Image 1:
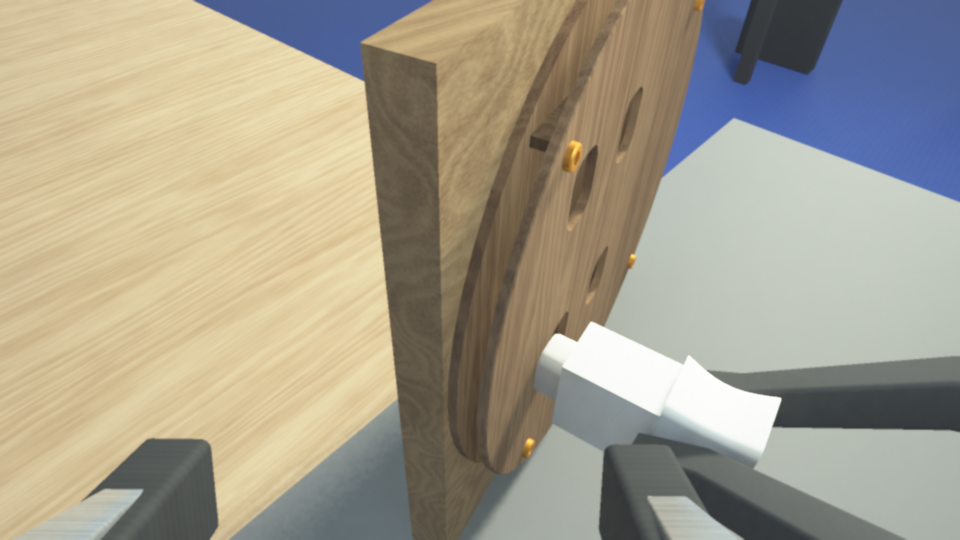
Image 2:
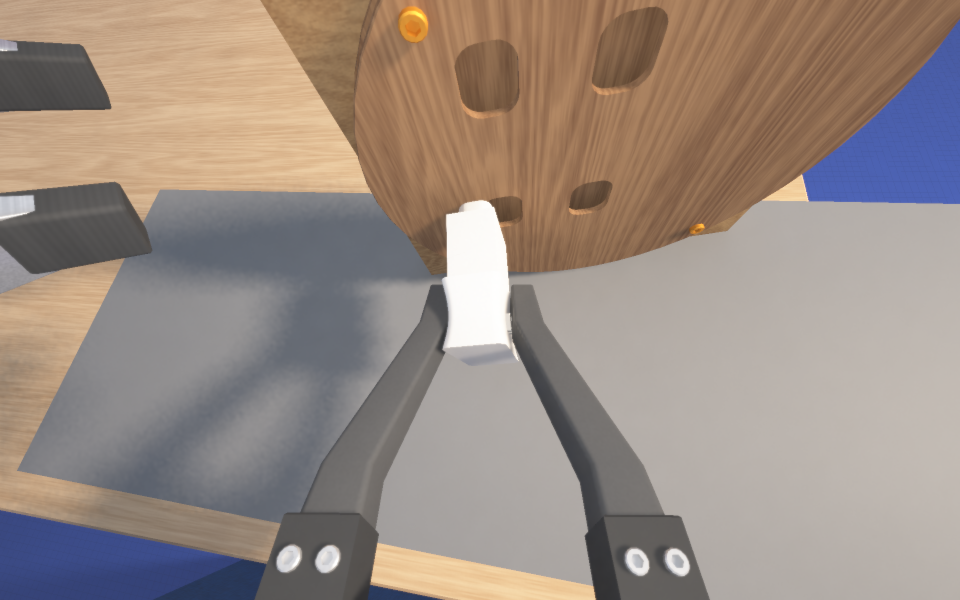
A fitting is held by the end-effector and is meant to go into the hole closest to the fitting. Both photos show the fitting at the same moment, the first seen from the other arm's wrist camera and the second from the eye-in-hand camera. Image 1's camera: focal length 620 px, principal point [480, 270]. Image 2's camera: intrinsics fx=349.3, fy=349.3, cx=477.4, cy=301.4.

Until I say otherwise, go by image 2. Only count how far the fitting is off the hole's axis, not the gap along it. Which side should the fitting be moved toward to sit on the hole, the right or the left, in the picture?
right

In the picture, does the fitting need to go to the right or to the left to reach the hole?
It needs to go to the right.

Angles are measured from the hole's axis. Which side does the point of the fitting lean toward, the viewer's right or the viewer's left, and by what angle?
The viewer's right, 3°

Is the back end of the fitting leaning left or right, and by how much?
Left, 3°

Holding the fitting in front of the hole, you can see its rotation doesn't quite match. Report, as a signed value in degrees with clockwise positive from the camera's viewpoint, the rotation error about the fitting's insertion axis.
-5 degrees

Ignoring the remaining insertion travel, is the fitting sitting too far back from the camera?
No.

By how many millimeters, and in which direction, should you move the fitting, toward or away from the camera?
3 mm away from the camera

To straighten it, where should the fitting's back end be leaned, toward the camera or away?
It should be leaned toward the camera.

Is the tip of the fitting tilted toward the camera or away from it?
toward

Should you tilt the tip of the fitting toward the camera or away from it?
away

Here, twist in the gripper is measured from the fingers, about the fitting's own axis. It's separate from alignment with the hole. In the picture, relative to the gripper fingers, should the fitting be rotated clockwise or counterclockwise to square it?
It should be rotated clockwise.

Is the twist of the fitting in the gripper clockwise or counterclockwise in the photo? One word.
counterclockwise

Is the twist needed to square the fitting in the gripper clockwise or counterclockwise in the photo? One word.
clockwise
